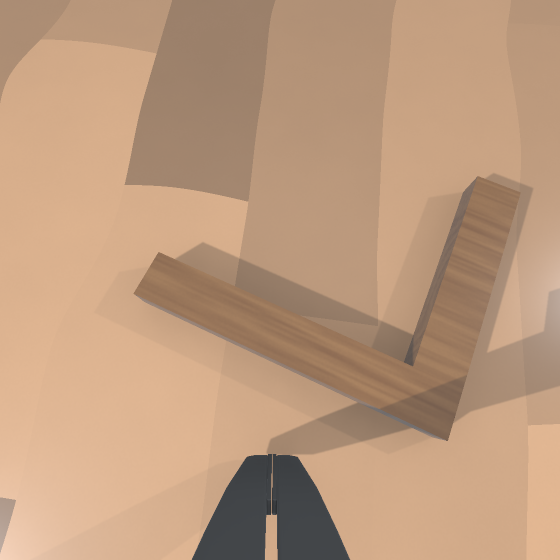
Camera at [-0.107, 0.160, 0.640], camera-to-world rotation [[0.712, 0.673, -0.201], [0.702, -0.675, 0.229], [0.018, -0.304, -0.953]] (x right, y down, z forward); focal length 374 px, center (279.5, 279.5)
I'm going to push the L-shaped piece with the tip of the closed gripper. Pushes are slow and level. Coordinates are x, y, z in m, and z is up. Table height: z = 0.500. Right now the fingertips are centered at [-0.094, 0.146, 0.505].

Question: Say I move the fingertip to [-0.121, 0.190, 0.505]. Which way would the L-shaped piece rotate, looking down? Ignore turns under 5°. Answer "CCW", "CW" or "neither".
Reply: CW

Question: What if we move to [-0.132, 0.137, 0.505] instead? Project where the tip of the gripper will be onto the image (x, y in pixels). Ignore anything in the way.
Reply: [175, 394]
